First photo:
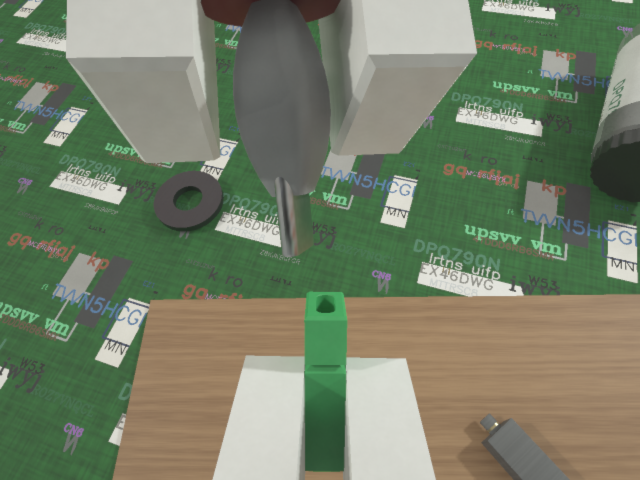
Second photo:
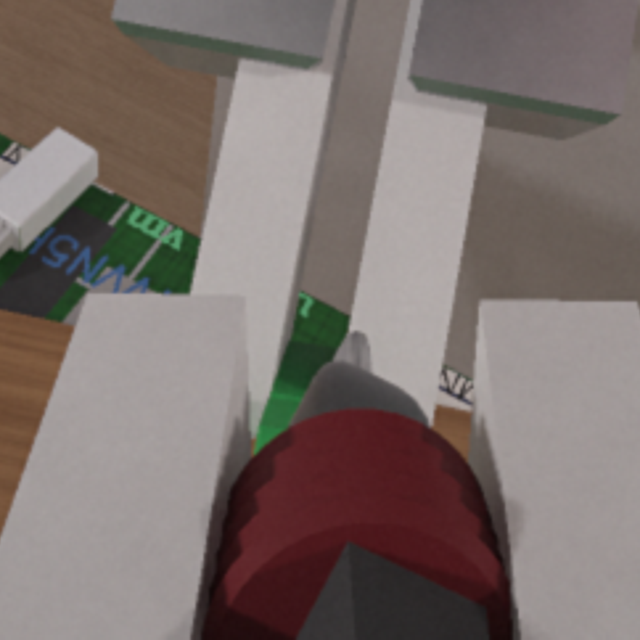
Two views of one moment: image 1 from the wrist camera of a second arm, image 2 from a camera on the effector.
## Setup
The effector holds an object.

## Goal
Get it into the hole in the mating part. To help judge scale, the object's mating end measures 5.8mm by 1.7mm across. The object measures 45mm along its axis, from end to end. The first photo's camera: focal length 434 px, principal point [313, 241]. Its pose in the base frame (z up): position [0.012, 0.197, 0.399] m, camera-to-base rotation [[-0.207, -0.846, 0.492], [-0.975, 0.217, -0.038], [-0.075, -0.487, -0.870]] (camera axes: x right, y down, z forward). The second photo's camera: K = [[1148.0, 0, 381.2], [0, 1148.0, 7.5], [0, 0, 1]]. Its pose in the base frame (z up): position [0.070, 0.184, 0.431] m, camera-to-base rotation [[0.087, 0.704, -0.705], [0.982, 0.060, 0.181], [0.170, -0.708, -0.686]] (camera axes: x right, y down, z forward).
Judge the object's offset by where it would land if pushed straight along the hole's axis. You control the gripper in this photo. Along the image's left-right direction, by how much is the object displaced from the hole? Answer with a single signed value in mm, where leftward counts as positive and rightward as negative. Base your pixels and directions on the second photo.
-2.2 mm
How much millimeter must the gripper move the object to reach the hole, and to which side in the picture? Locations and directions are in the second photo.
2.2 mm to the left
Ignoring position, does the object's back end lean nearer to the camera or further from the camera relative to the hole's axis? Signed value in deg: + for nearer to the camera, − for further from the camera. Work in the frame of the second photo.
-2
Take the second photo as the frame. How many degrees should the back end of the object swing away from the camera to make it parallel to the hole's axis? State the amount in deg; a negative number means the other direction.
-2
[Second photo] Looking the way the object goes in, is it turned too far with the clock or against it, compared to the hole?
With it
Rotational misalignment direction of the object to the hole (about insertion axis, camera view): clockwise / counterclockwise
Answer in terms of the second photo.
clockwise
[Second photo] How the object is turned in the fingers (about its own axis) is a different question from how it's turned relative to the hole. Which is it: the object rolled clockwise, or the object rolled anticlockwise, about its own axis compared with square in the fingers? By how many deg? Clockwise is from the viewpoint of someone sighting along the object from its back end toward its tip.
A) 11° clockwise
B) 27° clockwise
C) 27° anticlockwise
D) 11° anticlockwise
B
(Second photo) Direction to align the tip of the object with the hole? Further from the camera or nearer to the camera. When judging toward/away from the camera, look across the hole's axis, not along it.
further
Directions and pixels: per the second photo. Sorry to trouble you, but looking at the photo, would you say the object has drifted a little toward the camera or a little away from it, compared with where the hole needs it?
toward
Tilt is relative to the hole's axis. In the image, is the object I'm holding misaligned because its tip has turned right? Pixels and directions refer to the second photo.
No
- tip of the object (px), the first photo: [298, 249]
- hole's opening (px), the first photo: [325, 303]
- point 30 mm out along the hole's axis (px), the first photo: [327, 67]
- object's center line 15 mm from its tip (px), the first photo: [283, 91]
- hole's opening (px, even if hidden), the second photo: [282, 494]
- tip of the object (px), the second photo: [341, 369]
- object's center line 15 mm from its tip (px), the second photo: [349, 473]
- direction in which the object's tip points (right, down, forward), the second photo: [-0.06, -0.06, 1.00]
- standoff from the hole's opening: 11.1 mm
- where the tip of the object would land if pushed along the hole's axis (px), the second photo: [349, 323]
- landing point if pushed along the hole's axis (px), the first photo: [299, 352]
